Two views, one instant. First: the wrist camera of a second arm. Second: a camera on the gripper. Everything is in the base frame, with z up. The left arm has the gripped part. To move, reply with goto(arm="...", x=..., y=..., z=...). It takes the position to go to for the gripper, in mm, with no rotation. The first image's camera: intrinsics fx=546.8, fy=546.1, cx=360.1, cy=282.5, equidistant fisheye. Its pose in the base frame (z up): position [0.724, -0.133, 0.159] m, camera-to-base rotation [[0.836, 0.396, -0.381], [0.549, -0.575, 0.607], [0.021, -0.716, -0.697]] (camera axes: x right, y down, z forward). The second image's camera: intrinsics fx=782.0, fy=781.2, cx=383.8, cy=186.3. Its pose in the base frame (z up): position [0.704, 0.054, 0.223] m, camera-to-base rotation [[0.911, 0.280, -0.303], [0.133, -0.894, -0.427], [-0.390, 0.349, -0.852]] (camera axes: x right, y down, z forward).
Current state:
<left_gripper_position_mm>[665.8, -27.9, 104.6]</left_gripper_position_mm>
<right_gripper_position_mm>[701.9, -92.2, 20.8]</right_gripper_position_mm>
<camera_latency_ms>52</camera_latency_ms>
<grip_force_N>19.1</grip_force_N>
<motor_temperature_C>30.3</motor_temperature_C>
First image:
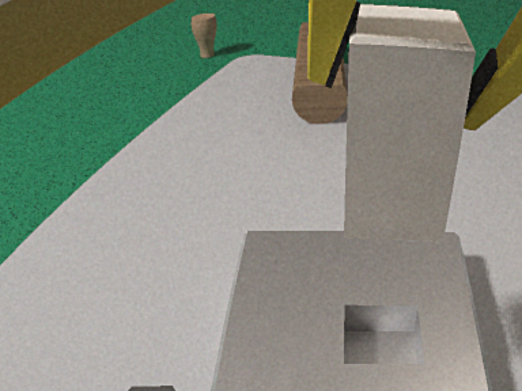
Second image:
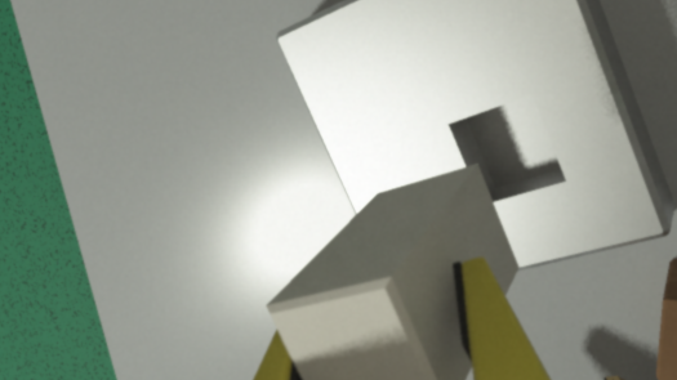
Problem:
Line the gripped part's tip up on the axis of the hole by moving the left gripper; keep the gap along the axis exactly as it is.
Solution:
goto(arm="left", x=665.3, y=-27.1, z=104.6)
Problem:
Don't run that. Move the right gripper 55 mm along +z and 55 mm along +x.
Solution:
goto(arm="right", x=756.9, y=-92.2, z=75.8)
